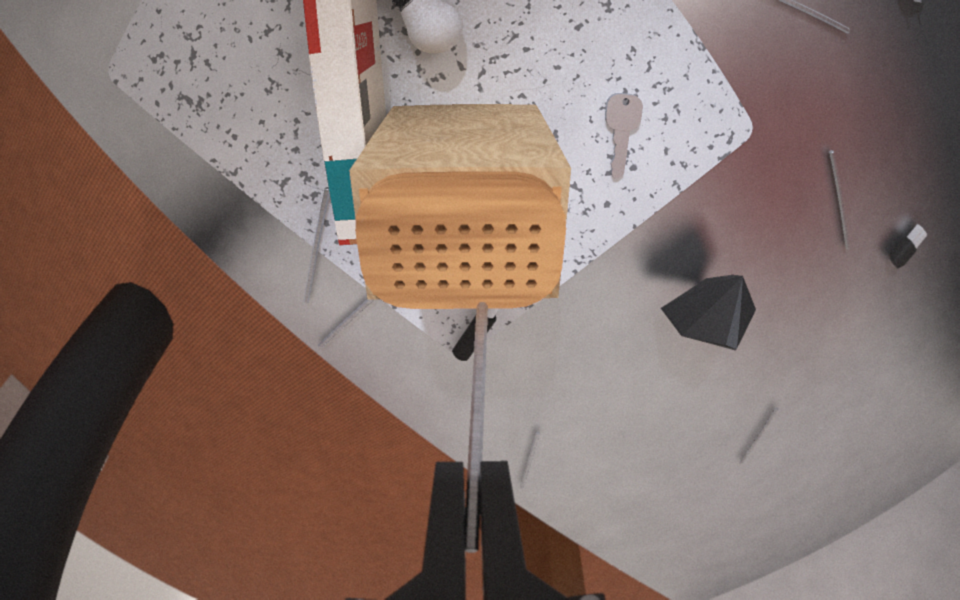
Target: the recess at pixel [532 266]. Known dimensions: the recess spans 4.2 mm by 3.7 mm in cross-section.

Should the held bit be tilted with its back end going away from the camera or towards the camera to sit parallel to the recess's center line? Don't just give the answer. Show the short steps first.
Tip at (482, 305)
50 mm back along its center line: (476, 434)
If it were straight, that would be at (485, 419)
The difference has a component of 15.7 px away from the camera
At about 2.42 px/mm, that's 15.7 / 2.42 = 6.5 mm
Its back end leans asin(6.5 / 50) = 7° that way, so its tip points towards the camera
Answer: towards
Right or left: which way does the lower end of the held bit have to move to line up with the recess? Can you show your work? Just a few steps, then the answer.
Tip at (482, 305), recess at (532, 266)
Gap along the axis ≈ 10.1 mm
Pushed straight in, it lands at (481, 288)
Its miss has a component of 52.9 px left
Scale that way ≈ 2.86 px/mm
Offset = 52.9 / 2.86 = 18.5 mm
Answer: right
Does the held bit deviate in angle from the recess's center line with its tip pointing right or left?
right
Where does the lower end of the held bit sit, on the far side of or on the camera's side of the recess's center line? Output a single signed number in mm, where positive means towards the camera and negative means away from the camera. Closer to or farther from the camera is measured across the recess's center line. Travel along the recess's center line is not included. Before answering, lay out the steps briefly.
Tip at (482, 305), recess at (532, 266)
Gap along the axis ≈ 10.1 mm
Pushed straight in, it lands at (481, 288)
Its miss has a component of 16.4 px away from the camera
Scale that way ≈ 2.4 px/mm
Offset = 16.4 / 2.4 = 6.8 mm
Answer: -6.8
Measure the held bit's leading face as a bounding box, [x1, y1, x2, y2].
[477, 301, 487, 308]
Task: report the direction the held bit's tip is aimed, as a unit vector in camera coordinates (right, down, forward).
[0.04, -0.69, 0.73]
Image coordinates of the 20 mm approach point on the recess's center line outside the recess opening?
(539, 300)
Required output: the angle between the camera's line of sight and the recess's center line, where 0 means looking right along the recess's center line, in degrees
32 degrees
